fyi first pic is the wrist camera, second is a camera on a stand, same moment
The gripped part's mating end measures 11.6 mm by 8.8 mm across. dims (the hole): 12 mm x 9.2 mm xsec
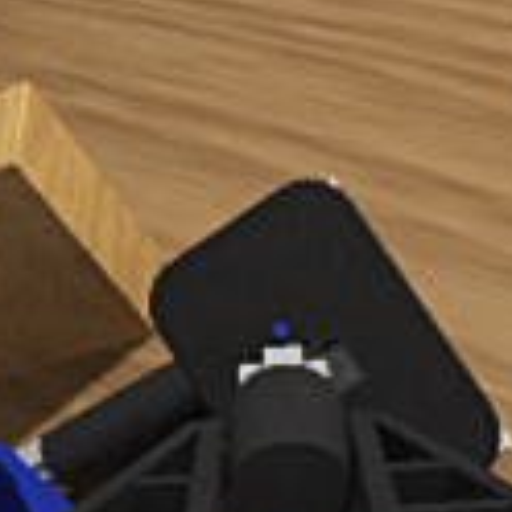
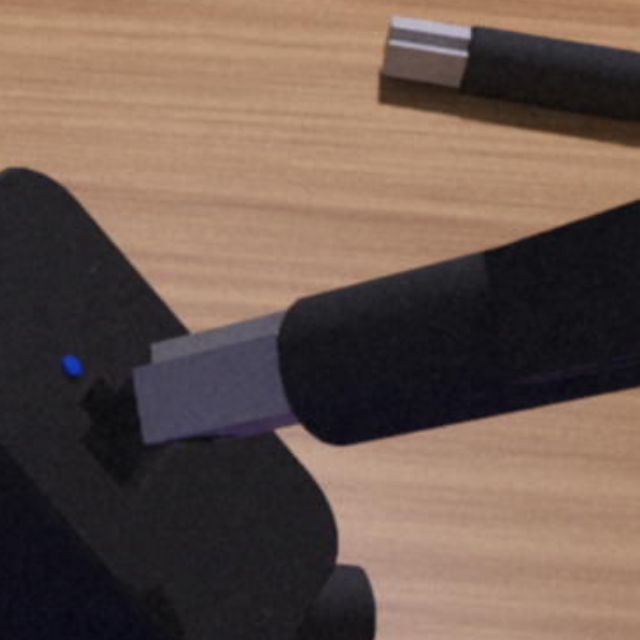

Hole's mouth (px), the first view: [314, 379]
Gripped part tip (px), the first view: [284, 386]
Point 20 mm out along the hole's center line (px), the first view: [304, 373]
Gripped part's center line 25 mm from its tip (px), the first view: [287, 431]
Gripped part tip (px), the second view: [174, 406]
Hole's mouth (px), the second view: [128, 436]
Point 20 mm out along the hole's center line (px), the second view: [287, 337]
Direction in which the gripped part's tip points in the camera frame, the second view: [-0.69, 0.20, 0.69]
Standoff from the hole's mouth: 8.8 mm
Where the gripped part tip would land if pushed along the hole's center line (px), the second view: [107, 448]
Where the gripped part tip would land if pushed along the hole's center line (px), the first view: [289, 388]
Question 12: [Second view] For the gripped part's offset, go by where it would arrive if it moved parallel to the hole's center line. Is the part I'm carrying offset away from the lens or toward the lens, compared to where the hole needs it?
It's offset toward the lens.
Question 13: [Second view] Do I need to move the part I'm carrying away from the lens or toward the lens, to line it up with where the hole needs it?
I need to move it away from the lens.
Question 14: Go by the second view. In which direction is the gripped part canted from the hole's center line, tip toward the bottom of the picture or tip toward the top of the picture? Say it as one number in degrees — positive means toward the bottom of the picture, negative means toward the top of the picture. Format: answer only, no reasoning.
-16
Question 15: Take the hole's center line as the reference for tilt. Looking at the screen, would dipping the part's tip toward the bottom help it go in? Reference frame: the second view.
Yes
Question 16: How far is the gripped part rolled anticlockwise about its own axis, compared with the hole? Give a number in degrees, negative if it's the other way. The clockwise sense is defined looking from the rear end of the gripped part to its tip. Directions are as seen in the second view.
-31
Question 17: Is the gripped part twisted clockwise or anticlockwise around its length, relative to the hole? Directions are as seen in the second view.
Clockwise
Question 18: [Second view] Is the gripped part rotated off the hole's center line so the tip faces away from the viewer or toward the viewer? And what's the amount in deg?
0°
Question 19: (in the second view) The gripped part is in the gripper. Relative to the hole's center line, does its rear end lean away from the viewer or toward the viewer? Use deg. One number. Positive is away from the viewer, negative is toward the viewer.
0
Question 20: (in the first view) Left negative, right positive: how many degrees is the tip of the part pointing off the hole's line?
-6°
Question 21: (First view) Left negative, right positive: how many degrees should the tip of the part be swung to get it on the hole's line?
6°
